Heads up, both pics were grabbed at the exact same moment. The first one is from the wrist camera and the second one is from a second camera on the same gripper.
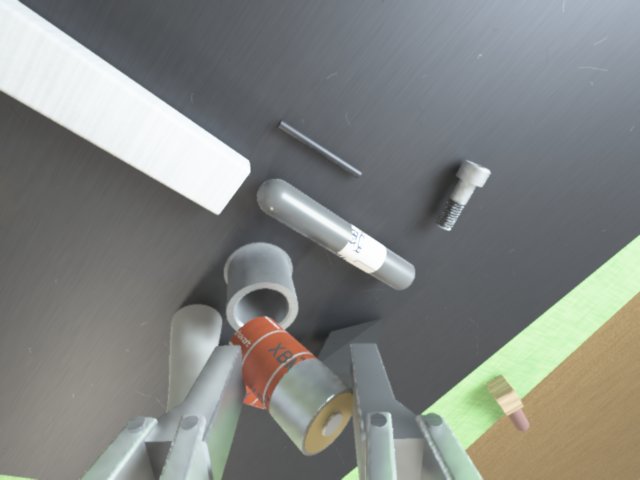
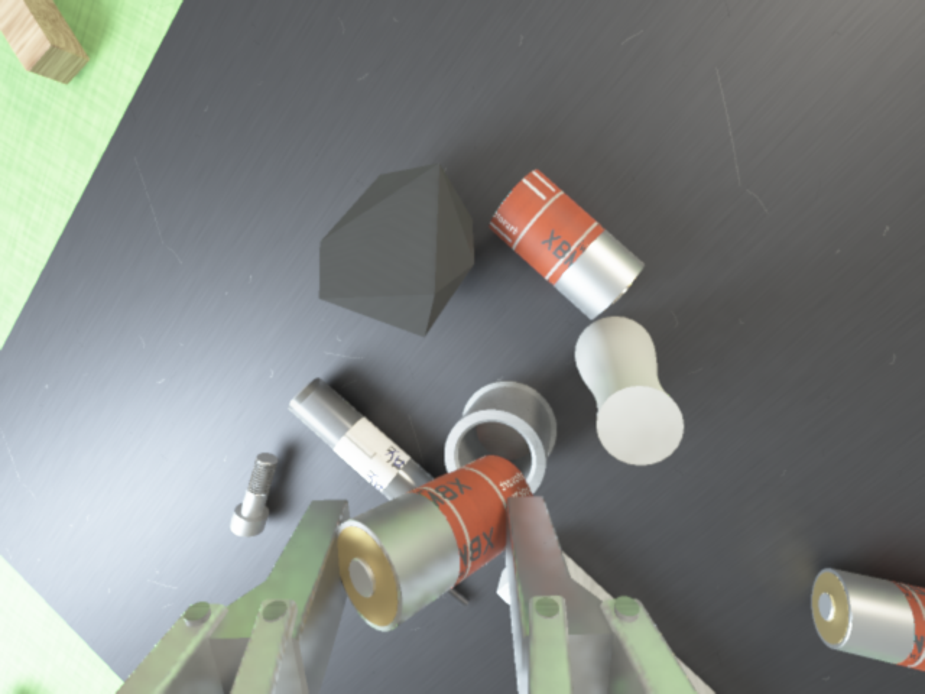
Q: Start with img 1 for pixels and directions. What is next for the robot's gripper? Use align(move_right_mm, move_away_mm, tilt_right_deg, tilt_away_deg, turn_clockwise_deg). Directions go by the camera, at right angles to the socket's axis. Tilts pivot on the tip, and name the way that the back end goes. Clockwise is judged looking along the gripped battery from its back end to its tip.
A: align(6.1, 2.4, -30, 3, 0)
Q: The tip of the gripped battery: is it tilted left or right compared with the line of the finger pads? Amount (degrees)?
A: Left, 42°
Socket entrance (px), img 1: (263, 311)
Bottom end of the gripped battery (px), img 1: (252, 342)
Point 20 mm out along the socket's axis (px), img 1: (266, 340)
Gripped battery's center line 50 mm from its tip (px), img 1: (331, 422)
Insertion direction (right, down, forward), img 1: [-0.21, -0.50, 0.84]
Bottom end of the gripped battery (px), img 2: (500, 496)
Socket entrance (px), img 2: (494, 459)
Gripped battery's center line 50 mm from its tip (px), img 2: (364, 575)
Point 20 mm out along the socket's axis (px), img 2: (482, 483)
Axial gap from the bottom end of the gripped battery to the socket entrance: 22.2 mm
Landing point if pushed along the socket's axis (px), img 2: (510, 467)
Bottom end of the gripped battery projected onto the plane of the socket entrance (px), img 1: (250, 309)
